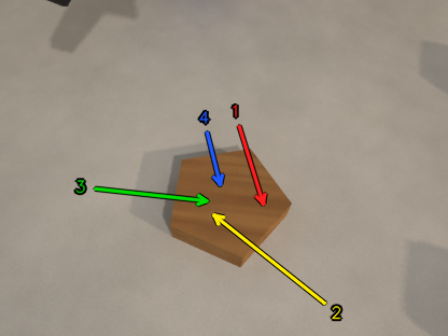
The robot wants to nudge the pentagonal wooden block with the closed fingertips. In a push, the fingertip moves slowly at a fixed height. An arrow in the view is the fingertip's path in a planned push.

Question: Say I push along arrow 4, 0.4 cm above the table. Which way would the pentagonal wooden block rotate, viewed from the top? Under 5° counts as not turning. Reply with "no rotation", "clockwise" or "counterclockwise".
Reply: no rotation
